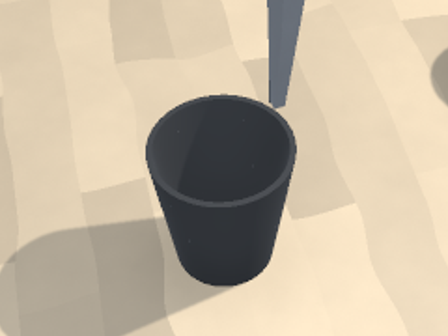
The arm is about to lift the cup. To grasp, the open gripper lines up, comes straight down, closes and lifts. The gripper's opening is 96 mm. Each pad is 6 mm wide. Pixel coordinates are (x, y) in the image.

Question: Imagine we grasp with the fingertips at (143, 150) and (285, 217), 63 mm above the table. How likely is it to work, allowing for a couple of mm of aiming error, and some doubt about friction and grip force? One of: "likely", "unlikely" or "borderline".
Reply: likely
